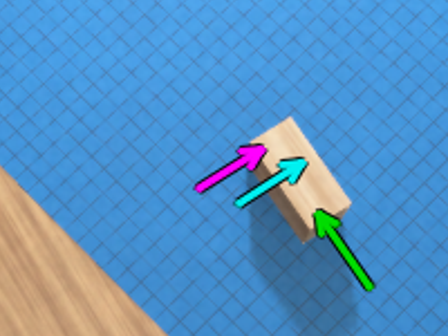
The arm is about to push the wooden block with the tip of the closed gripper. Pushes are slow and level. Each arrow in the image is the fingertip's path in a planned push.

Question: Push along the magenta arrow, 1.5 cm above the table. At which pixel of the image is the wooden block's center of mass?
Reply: (296, 181)

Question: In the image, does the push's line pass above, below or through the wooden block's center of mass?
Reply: Above it

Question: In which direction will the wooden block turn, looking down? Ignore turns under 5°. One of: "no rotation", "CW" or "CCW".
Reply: CW
